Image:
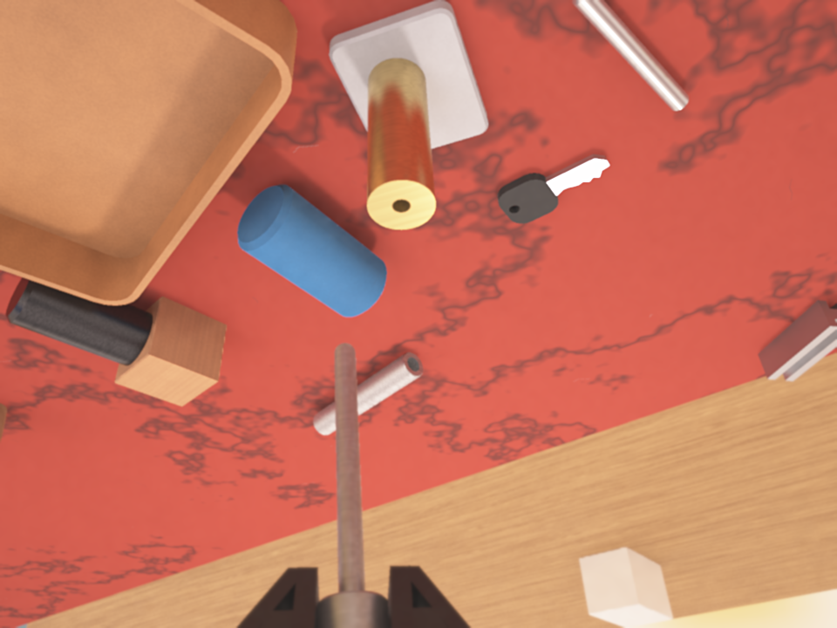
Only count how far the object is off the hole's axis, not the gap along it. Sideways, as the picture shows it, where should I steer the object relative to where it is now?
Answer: Further right
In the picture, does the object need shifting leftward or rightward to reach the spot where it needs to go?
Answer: It needs shifting rightward.
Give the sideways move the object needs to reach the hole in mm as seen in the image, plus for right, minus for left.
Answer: +13.2 mm
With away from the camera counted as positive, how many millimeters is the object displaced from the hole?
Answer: 1.5 mm
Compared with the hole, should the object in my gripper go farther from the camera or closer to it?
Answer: It should go closer to the camera.
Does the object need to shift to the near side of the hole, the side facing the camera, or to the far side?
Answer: near
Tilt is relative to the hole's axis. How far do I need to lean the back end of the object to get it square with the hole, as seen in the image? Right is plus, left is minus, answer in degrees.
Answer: -3°
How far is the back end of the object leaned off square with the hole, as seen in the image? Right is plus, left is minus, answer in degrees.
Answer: 3°
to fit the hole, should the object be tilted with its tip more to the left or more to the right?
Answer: right
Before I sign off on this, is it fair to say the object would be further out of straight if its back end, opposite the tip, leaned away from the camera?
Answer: No
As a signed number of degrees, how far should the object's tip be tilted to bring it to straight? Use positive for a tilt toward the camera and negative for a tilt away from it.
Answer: +3°
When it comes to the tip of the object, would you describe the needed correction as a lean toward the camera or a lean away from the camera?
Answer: Toward
